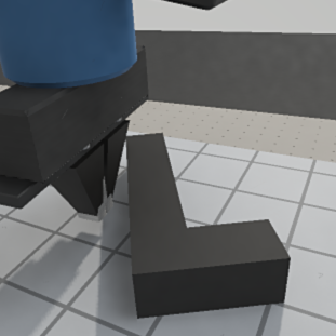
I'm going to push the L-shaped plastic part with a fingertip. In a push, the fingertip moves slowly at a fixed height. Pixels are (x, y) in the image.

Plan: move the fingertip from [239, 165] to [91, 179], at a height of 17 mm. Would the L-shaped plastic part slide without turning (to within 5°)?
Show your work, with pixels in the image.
In the image, it goes mostly left.
The center of mass is at [167, 214]. Projected to the push's height, it's at [167, 208].
The push's line passes above the center of mass.
Pushing left, above the center of mass, turns it counterclockwise.
Answer: No.
